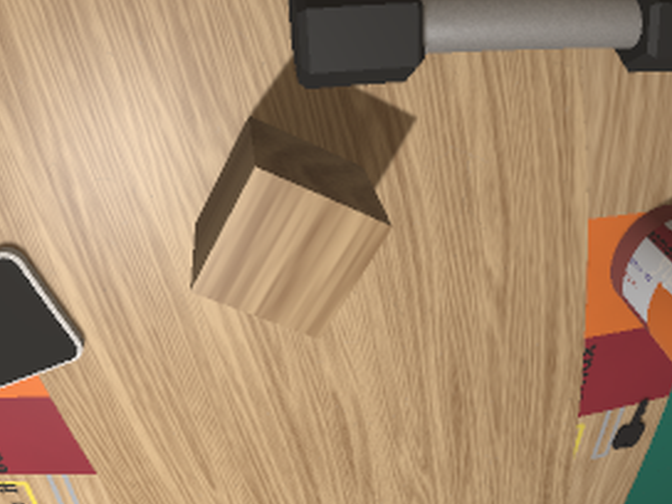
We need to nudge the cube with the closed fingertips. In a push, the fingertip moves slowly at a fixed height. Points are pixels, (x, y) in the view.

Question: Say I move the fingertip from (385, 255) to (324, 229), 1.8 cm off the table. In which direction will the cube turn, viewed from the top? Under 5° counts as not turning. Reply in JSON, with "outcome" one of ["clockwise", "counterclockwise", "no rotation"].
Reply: {"outcome": "no rotation"}

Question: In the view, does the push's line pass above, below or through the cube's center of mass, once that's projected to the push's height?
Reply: Through it

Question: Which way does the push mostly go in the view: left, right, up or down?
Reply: left
